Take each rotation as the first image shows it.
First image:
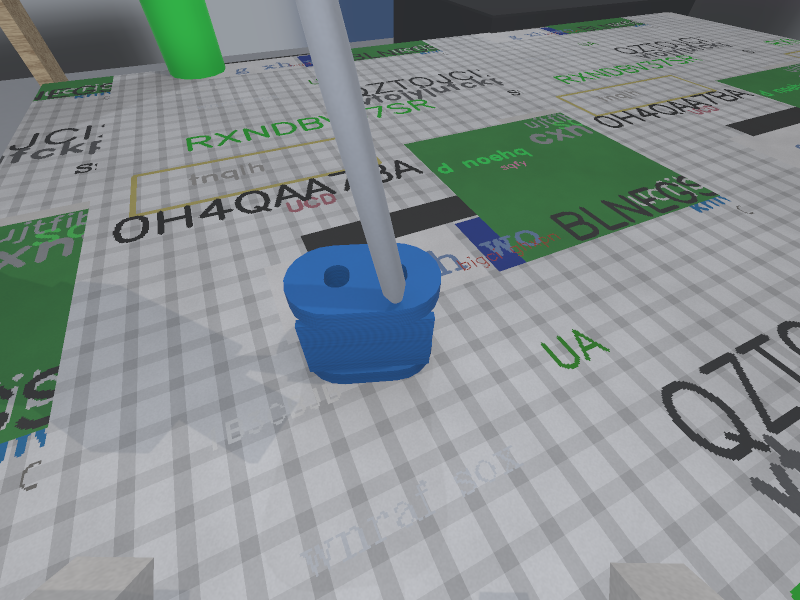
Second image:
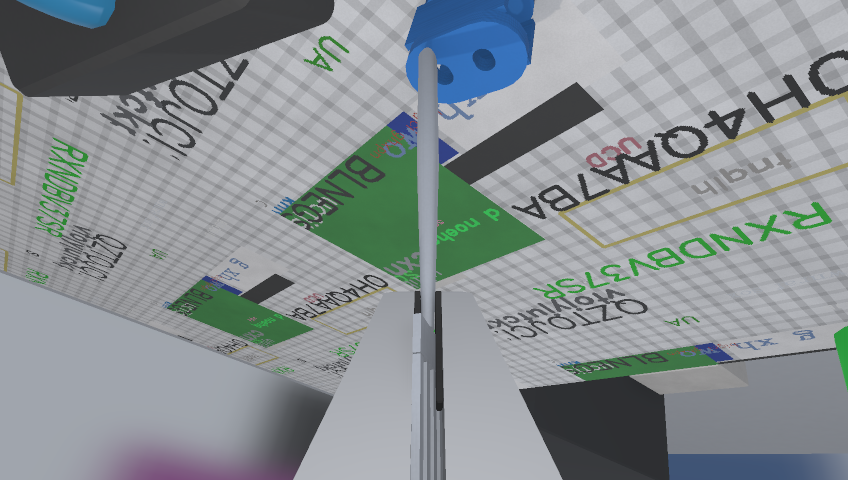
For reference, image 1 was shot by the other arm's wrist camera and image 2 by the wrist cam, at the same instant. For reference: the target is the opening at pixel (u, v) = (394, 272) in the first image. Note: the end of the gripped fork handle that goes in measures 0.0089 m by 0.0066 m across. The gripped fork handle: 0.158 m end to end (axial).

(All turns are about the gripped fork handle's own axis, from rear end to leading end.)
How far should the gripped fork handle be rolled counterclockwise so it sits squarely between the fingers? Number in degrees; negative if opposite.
-17
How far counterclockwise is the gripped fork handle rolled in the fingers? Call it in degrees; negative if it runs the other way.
17
